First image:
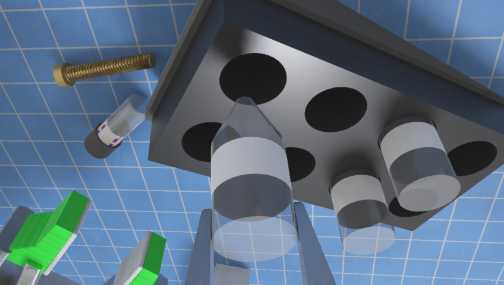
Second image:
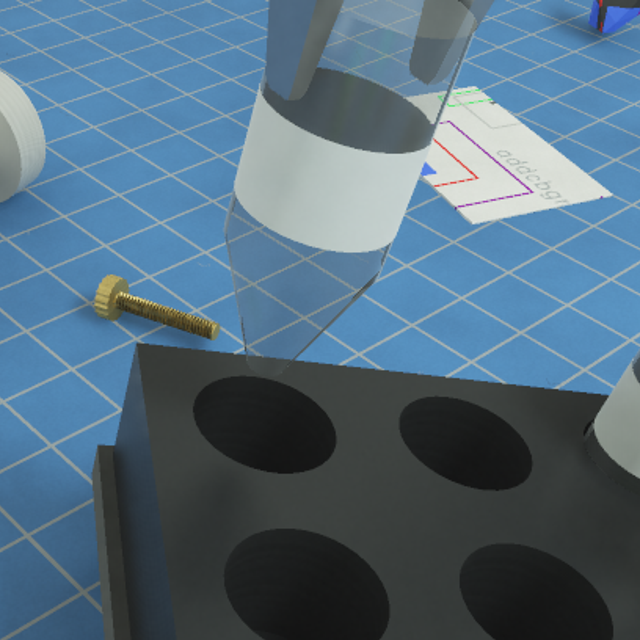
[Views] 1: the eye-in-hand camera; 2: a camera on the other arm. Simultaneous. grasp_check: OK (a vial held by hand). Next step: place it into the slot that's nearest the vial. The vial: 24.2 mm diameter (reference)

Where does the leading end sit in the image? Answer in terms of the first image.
(244, 102)
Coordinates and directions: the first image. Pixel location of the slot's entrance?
(253, 80)
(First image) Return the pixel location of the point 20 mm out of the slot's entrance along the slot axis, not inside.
(256, 117)
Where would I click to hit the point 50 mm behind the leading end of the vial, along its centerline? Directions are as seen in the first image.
(253, 220)
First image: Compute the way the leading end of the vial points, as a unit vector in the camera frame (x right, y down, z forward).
[-0.06, -0.73, 0.68]
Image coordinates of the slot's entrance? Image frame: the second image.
(265, 422)
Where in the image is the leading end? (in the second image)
(264, 364)
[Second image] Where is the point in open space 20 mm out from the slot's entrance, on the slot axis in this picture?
(298, 326)
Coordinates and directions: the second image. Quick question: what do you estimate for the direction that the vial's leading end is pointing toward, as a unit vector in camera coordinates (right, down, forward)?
[-0.22, 0.67, 0.71]
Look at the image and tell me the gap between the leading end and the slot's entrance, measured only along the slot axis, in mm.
12.9 mm
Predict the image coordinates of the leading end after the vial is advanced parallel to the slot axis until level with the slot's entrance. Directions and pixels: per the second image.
(245, 425)
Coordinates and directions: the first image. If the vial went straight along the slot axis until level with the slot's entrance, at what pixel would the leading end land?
(242, 79)
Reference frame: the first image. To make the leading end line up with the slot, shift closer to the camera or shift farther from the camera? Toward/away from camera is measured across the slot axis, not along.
Farther
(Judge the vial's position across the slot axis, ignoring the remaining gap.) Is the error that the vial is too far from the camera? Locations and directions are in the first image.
No
